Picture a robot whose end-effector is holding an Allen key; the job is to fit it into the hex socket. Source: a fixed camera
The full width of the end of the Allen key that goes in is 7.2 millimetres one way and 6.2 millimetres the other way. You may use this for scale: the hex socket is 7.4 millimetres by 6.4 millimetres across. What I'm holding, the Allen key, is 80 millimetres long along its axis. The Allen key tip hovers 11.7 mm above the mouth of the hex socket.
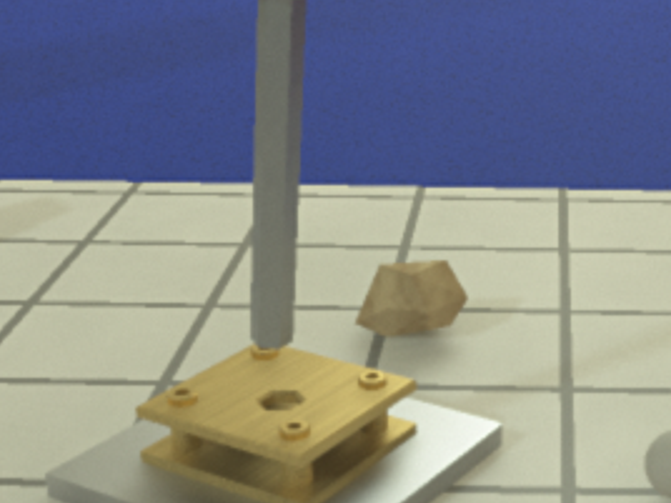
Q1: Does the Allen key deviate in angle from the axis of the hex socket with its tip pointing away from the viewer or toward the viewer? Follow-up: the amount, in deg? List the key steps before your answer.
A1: If it were straight, the Allen key would be seen about 66° from end-on
It's seen about 62° from end-on
Its rear end leans 66 - 62 = 4° toward the viewer, so its tip points away from the viewer
Answer: 4 degrees away
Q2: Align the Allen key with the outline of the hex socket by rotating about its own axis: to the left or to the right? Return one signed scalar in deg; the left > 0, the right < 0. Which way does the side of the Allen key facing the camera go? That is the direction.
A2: 0
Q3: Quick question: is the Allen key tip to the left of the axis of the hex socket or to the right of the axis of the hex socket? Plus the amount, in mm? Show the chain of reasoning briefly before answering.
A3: Tip at (271, 341), hex socket at (281, 399)
Gap along the axis ≈ 11.7 mm
Pushed straight in, it lands at (275, 404)
Its miss has a component of 5.8 px to the left
Scale that way ≈ 6.0 px/mm
Offset = 5.8 / 6.0 = 1.0 mm
Answer: 1.0 mm left
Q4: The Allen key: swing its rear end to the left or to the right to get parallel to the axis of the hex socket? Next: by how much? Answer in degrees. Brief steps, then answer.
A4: Tip at (271, 341)
50 mm back along its center line: (280, 49)
If it were straight, that would be at (252, 41)
The difference has a component of 27.7 px to the right
At about 6.72 px/mm, that's 27.7 / 6.72 = 4.1 mm
Its rear end leans asin(4.1 / 50) = 5° that way, so its tip points to the left
Answer: 5 degrees left
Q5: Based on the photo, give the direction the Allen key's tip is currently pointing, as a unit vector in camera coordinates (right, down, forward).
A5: [-0.12, 0.89, 0.44]
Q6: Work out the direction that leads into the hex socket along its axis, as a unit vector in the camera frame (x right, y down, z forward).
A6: [-0.02, 0.92, 0.38]
